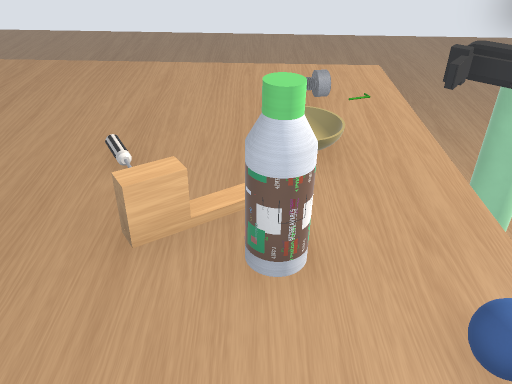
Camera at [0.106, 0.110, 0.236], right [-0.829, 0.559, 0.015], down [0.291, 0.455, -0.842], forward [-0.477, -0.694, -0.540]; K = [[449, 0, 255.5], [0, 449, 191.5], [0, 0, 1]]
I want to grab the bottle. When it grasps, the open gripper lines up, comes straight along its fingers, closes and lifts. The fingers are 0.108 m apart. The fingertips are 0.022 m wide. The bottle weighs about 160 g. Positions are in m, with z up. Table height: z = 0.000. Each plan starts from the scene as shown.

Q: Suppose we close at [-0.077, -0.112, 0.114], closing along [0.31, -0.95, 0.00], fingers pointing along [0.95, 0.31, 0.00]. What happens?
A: It slips out of the fingers as they lift.

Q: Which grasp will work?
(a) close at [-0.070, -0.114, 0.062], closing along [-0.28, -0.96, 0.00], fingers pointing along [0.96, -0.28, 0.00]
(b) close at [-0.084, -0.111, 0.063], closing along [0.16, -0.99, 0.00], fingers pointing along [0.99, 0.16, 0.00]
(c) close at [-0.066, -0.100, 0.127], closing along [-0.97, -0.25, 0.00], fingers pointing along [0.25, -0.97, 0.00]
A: (a)

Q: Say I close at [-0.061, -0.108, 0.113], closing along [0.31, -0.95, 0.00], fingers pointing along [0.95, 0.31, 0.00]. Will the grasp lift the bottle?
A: Yes

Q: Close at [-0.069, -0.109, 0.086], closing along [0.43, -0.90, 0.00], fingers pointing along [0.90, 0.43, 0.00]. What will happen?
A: It's held firmly, and lifts cleanly.

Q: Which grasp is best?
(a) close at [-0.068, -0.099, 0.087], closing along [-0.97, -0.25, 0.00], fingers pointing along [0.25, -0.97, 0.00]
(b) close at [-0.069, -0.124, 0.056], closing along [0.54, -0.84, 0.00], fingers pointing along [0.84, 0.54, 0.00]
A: (a)
